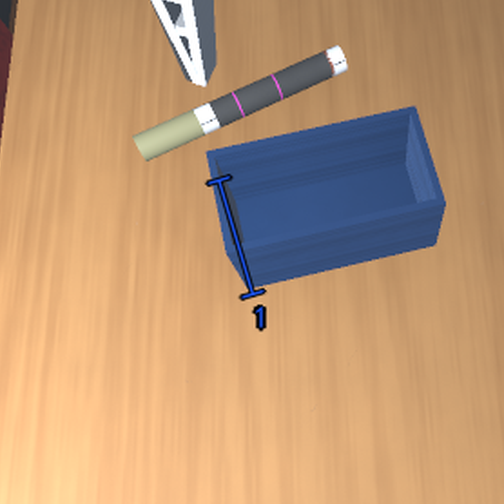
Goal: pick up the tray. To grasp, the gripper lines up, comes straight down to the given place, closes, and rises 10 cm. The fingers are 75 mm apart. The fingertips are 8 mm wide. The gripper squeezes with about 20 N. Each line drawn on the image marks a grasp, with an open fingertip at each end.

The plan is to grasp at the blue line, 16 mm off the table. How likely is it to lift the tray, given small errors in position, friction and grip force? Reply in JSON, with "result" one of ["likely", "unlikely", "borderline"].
{"result": "likely"}
